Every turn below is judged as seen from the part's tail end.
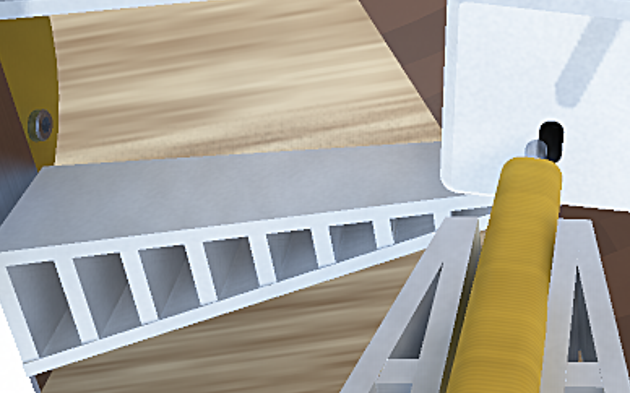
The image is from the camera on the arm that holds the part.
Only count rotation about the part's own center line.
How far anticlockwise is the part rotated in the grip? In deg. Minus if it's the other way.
-8
